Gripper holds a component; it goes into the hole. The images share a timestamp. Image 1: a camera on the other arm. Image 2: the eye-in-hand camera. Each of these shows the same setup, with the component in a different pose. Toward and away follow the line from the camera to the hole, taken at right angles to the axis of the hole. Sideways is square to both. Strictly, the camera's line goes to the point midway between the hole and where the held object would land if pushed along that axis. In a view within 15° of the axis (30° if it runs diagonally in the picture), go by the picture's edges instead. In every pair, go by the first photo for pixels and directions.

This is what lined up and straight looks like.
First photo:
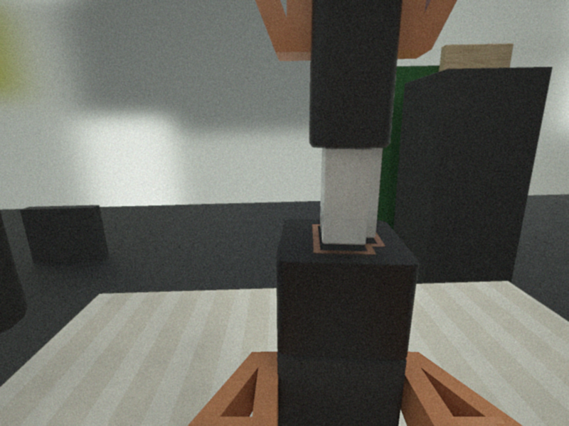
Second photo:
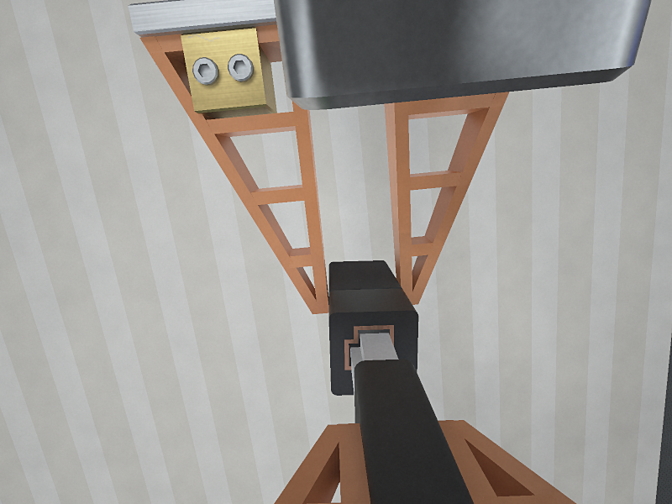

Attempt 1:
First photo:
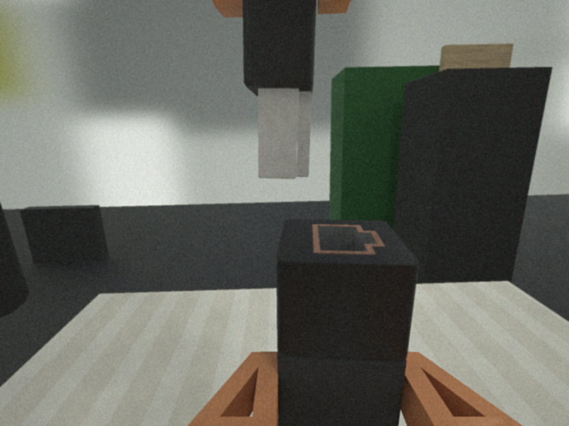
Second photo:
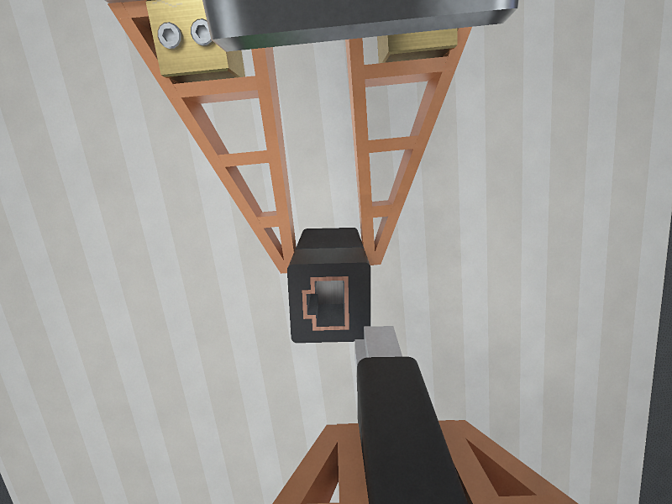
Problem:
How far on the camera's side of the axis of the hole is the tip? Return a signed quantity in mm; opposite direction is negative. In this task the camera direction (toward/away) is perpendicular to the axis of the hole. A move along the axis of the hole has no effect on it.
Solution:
-7
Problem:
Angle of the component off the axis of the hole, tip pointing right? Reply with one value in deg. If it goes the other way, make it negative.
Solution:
-1
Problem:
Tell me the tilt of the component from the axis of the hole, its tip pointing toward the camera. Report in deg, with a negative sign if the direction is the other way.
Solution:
2
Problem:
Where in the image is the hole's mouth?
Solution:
(339, 237)
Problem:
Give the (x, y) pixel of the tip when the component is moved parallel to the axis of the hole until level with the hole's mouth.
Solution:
(280, 223)
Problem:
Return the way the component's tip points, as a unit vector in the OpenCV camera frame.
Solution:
[-0.02, 0.97, 0.23]
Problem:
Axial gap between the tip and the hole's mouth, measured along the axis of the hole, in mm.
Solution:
10 mm

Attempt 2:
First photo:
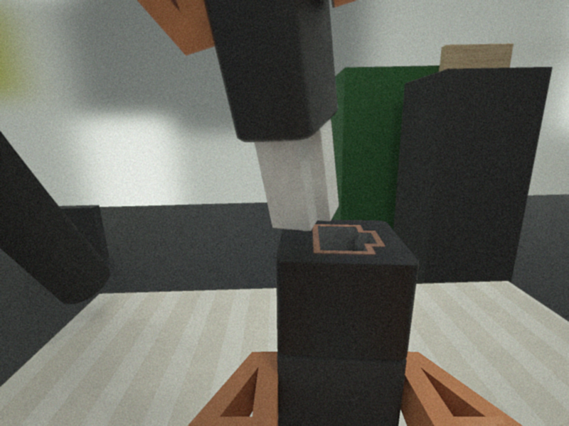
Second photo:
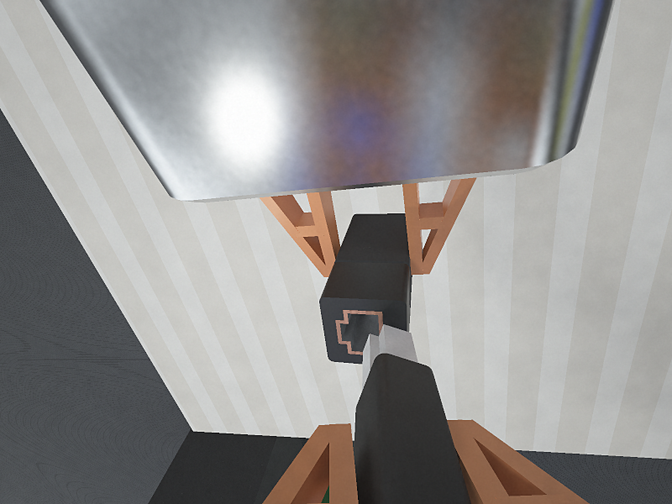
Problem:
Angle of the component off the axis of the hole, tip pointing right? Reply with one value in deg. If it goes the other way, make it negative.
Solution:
8
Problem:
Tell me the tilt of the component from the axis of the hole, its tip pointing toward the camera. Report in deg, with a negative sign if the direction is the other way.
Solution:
-14
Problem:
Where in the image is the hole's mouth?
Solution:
(339, 237)
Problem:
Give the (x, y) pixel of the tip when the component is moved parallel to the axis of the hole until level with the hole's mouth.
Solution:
(303, 236)
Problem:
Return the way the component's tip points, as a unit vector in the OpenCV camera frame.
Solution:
[0.16, 0.86, 0.48]
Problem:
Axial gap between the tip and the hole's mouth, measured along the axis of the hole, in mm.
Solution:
4 mm

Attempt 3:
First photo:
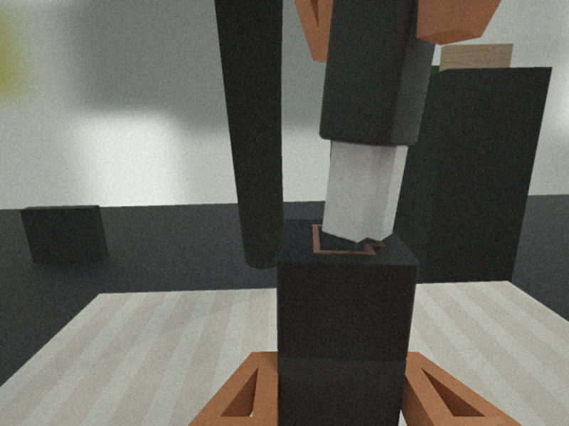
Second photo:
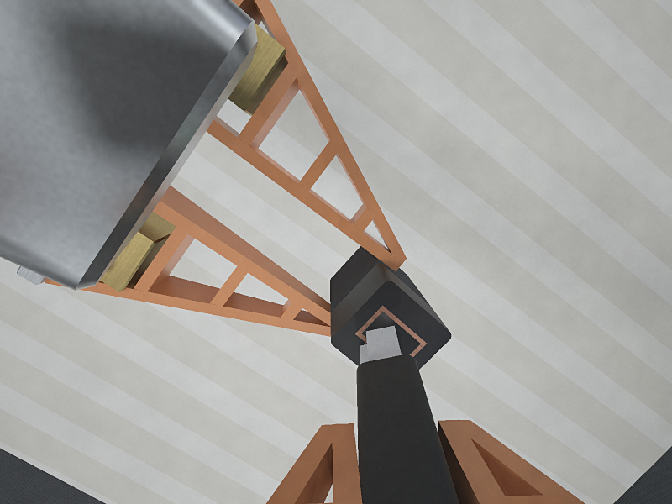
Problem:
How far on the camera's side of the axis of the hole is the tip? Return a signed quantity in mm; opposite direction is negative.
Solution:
-1
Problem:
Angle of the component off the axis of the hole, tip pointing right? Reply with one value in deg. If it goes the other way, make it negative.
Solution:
-5
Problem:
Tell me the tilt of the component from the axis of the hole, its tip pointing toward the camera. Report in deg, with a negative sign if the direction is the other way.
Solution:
0
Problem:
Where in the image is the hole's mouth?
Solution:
(339, 237)
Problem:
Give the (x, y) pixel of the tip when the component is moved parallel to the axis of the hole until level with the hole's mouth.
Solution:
(354, 237)
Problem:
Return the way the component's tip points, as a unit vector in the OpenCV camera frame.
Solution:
[-0.08, 0.95, 0.29]
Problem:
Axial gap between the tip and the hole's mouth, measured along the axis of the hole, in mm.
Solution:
1 mm

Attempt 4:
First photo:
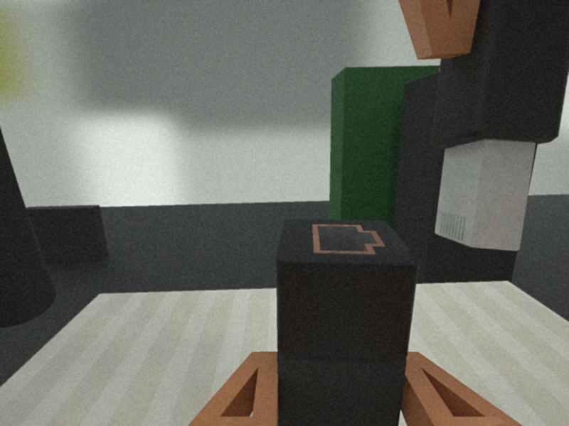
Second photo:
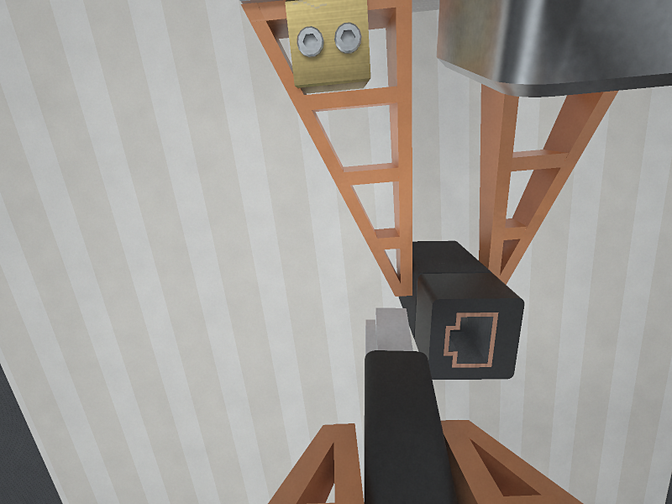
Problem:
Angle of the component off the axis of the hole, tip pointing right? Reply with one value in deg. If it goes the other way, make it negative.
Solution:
0
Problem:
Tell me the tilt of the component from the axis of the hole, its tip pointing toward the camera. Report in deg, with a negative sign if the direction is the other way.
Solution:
11
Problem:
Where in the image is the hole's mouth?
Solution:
(339, 237)
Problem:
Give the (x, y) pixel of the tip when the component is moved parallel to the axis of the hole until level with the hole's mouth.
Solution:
(470, 249)
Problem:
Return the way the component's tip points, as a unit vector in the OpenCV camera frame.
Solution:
[-0.07, 0.99, 0.10]
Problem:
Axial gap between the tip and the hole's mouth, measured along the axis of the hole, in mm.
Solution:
1 mm

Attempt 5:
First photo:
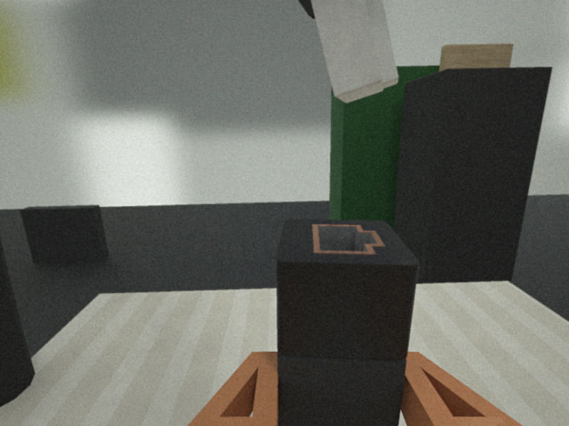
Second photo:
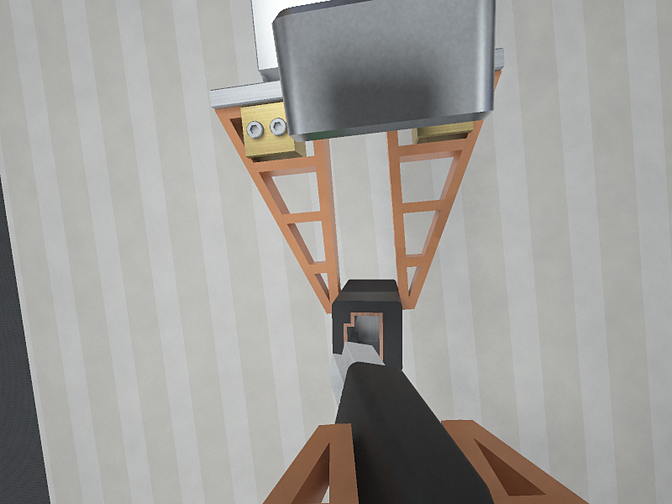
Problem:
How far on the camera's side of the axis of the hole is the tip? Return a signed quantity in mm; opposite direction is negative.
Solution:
-1
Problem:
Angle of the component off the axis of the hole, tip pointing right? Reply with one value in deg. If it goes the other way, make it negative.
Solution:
17
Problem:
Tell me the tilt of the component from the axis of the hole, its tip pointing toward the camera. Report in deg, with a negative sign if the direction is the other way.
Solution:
2
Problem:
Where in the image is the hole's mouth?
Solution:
(339, 237)
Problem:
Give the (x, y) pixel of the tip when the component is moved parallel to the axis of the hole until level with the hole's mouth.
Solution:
(352, 237)
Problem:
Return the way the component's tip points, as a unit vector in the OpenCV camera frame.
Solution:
[0.28, 0.95, 0.17]
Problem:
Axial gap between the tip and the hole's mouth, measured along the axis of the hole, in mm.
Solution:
24 mm
